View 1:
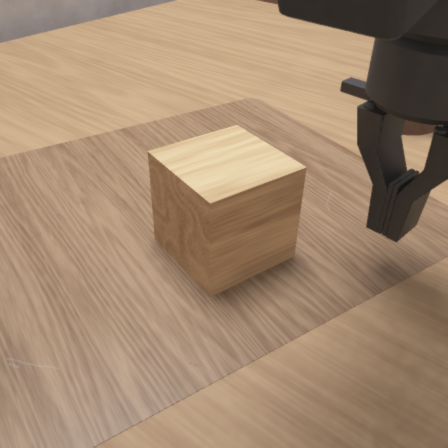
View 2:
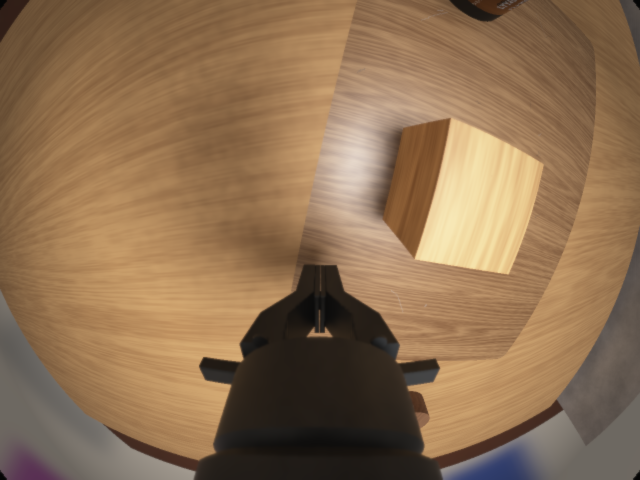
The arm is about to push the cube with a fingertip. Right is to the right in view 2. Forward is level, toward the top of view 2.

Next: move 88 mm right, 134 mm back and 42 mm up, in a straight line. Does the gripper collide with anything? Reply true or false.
false

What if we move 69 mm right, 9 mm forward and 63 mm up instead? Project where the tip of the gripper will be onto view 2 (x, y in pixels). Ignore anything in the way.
[491, 335]

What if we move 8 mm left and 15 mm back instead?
[307, 303]

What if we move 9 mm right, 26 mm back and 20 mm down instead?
[332, 299]

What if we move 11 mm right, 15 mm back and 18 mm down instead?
[336, 288]

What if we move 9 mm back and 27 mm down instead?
[320, 273]
